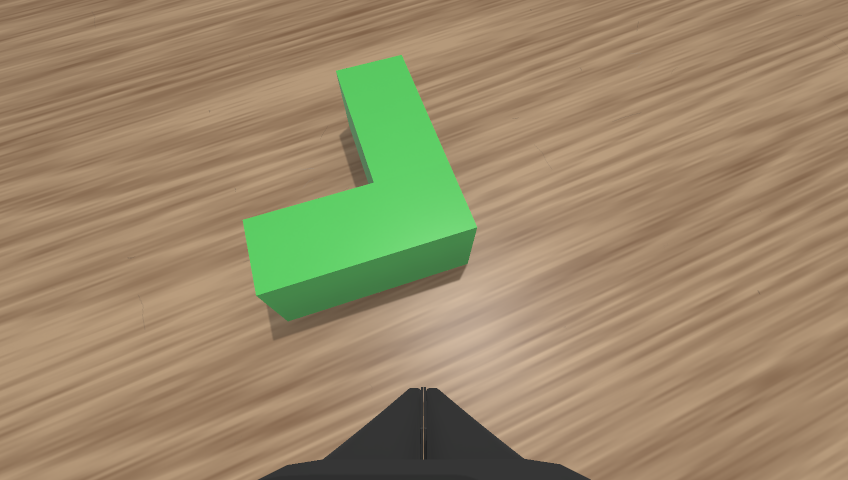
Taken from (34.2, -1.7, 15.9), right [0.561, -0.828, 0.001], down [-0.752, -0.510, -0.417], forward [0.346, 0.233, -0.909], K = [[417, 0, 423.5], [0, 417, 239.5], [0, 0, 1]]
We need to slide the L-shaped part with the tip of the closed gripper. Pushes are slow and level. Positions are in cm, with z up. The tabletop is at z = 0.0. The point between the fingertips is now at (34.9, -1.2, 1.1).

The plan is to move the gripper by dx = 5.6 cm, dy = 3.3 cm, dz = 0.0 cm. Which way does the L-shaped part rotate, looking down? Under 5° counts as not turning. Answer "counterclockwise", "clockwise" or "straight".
counterclockwise

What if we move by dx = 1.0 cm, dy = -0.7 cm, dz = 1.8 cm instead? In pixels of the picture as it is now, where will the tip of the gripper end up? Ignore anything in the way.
(461, 381)

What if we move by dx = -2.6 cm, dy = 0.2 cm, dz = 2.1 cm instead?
(361, 477)
